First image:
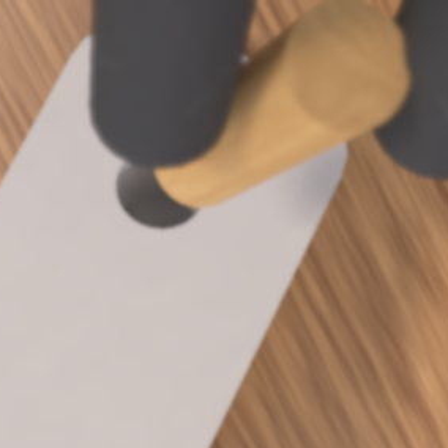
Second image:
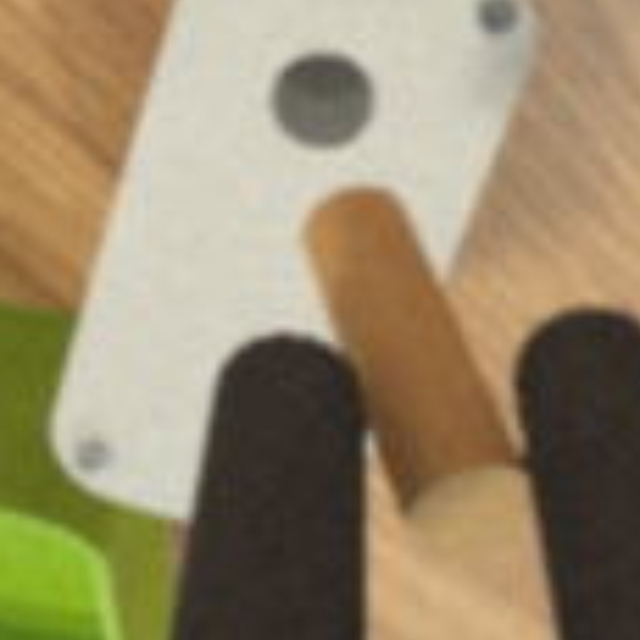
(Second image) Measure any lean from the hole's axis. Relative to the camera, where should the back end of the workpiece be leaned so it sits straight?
Toward the camera
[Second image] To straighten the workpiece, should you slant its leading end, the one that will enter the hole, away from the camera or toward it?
away
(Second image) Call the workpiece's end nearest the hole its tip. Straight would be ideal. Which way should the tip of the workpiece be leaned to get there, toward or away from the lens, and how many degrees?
Away from the lens, 11°
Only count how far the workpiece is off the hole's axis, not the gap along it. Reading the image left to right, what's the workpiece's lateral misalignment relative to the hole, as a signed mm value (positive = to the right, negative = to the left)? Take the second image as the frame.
+3.6 mm
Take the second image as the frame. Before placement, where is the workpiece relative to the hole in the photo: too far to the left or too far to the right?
It's too far to the right.
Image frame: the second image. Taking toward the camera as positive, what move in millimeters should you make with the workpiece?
5.1 mm
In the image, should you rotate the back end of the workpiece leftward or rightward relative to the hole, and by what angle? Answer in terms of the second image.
Leftward, 14°
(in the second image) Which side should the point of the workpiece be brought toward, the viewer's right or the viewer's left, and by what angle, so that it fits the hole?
The viewer's right, 14°
